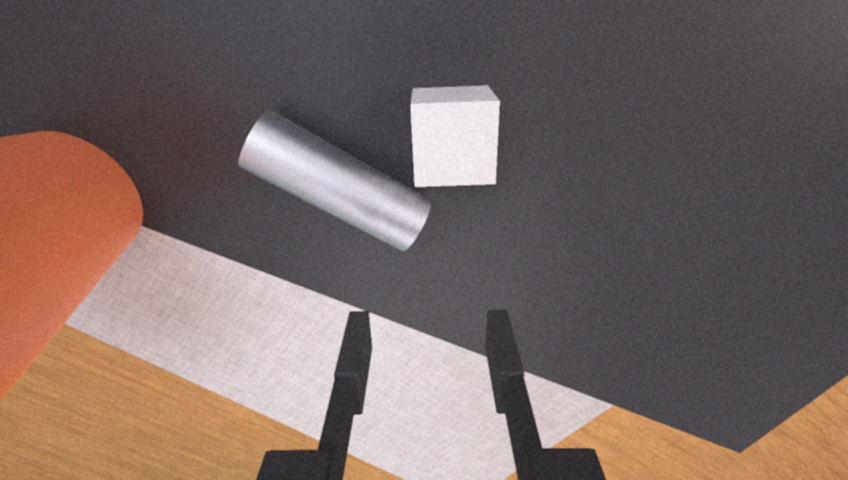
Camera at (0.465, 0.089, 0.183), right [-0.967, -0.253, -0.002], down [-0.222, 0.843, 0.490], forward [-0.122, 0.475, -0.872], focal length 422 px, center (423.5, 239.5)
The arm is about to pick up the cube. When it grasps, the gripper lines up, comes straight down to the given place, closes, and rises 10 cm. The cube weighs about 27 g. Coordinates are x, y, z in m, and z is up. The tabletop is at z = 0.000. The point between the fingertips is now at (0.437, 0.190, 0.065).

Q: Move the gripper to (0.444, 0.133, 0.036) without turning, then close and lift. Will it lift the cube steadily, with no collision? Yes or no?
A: No
